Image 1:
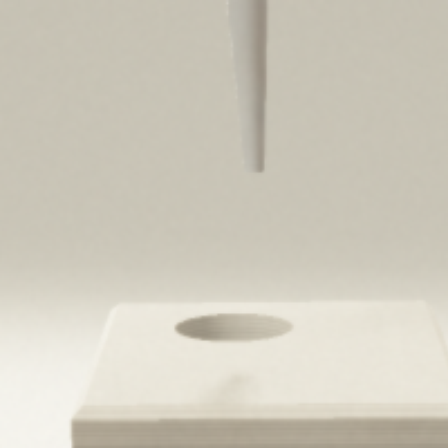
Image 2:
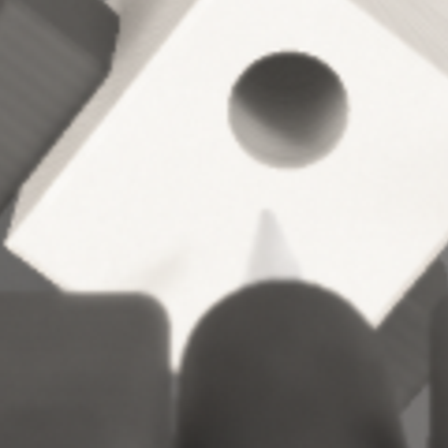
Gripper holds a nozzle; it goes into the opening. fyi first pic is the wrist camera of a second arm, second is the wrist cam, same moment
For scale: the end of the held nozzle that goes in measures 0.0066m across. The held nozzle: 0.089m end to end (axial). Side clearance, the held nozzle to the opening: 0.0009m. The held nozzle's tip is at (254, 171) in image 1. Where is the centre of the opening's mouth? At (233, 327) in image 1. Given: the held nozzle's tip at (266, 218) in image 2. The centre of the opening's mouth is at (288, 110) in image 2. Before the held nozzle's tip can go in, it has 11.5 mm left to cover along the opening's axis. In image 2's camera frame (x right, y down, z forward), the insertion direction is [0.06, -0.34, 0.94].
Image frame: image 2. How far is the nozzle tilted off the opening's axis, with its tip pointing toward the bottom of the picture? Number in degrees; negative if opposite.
+5

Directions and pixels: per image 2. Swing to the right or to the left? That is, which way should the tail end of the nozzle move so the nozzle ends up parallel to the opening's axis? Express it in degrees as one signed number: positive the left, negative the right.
+1

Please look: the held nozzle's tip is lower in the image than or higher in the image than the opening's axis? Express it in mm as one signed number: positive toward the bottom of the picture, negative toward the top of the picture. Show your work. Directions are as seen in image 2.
Tip at (266, 218), opening at (288, 110)
Gap along the axis ≈ 11.5 mm
Pushed straight in, it lands at (266, 172)
Its miss has a component of 61.8 px toward the bottom of the picture
Scale that way ≈ 13.94 px/mm
Offset = 61.8 / 13.94 = 4.4 mm
Answer: +4.4
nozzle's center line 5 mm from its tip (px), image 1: (251, 93)
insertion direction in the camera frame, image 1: [0.02, 0.91, 0.41]
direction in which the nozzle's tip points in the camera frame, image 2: [0.04, -0.25, 0.97]
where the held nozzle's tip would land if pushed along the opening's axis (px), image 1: (255, 342)

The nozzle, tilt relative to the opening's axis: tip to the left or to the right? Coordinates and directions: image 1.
right

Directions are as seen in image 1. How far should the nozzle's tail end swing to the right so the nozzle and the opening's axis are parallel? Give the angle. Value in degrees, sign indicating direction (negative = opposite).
+2
